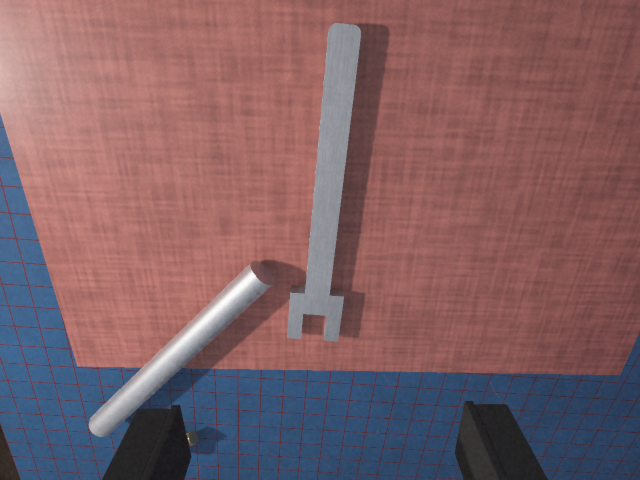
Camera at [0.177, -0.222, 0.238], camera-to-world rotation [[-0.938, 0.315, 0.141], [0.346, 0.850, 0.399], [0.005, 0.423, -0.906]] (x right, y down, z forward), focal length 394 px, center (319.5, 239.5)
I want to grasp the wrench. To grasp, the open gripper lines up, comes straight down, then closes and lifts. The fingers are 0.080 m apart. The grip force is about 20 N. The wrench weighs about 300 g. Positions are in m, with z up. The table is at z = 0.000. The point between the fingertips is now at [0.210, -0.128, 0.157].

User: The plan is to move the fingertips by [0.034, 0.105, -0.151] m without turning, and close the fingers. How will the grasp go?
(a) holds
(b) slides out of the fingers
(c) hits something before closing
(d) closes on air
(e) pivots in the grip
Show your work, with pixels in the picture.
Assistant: Open fingertips: [272, 360] and [377, 359]
Their height above the table: 0.006 m
Way in: clear.
Between the pads: nothing. They close 0.010 m to the side of it.
Answer: d
